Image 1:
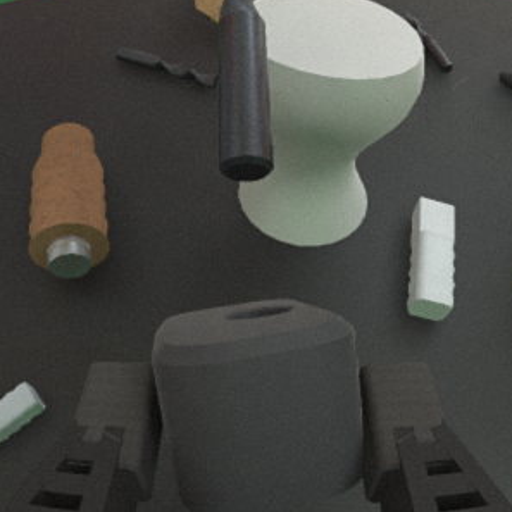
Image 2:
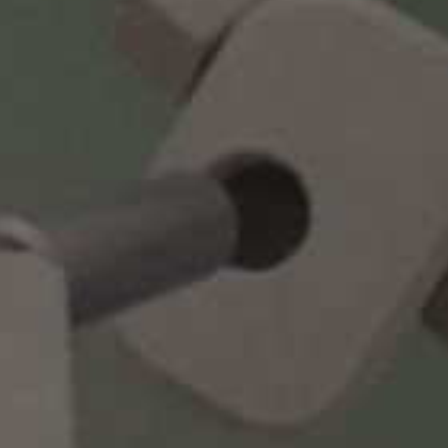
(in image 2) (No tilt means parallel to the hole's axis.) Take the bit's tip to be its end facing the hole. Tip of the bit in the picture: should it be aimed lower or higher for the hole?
lower
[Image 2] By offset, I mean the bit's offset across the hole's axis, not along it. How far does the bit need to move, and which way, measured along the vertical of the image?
1.4 mm toward the top
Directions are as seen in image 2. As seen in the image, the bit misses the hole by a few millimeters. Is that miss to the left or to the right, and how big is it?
To the left, 2.8 mm
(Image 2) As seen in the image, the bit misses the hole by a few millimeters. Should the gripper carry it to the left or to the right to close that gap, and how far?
To the right, 2.8 mm
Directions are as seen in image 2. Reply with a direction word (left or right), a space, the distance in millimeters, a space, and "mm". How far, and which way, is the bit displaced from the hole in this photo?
left 2.8 mm
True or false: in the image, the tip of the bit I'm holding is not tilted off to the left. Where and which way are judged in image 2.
True
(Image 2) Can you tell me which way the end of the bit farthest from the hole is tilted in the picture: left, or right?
Left
